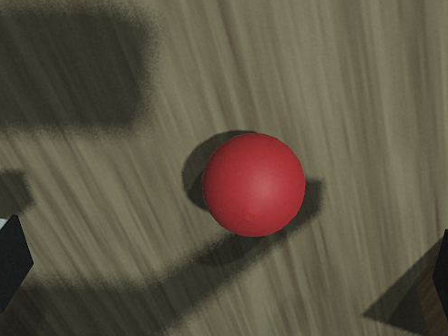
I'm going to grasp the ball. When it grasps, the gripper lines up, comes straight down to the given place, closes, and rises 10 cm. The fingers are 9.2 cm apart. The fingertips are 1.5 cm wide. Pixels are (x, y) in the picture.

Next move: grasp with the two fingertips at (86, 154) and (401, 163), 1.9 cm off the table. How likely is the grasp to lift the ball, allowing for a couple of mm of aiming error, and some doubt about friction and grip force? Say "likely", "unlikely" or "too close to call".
too close to call
